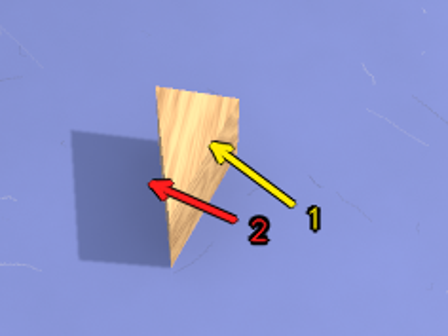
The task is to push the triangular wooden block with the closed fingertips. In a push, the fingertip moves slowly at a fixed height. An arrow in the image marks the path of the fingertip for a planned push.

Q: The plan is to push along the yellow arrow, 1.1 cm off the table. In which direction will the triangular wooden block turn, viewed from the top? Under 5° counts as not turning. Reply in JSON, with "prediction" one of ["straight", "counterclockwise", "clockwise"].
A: {"prediction": "counterclockwise"}
